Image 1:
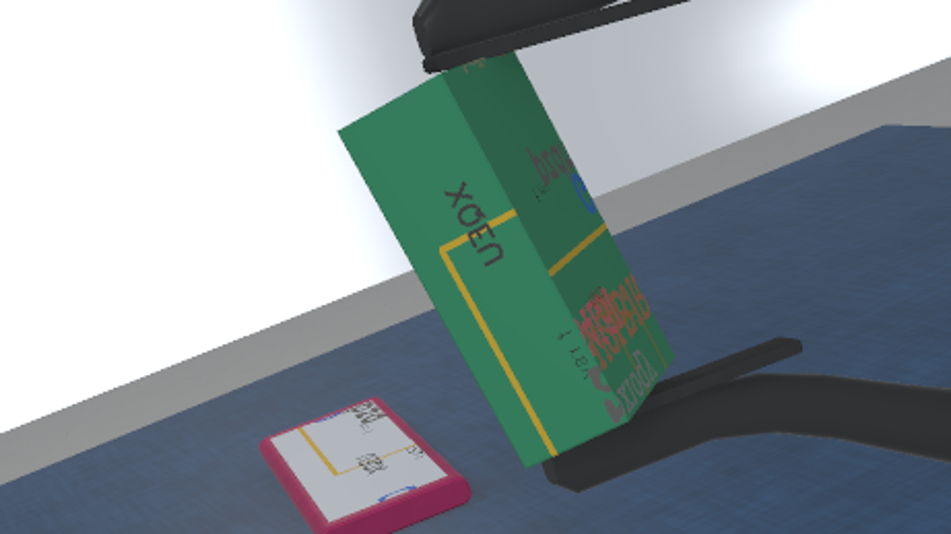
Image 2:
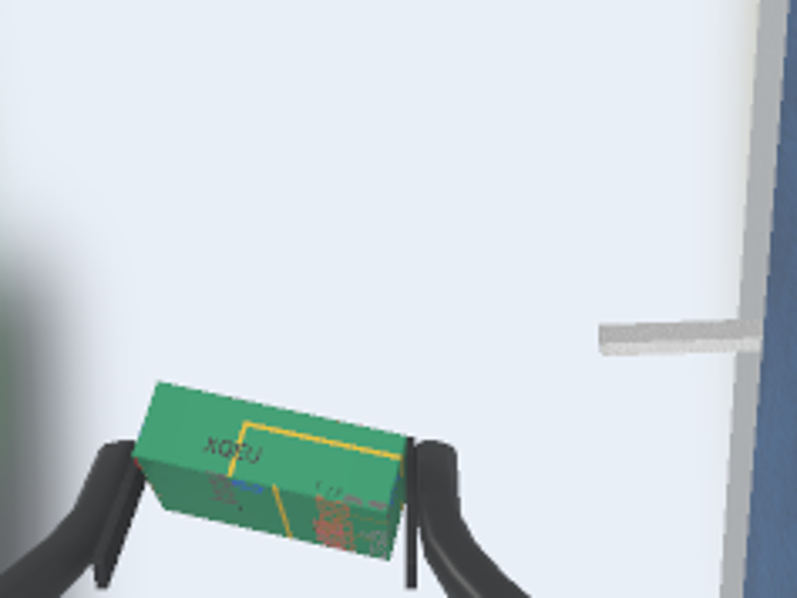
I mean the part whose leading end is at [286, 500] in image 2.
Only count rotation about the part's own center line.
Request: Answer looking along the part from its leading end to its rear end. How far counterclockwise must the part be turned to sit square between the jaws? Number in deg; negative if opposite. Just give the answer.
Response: -13
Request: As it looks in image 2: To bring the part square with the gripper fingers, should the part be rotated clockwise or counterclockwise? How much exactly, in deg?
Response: Counterclockwise, 13 degrees
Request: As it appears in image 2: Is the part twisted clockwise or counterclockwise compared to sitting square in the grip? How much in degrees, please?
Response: Clockwise, 13 degrees
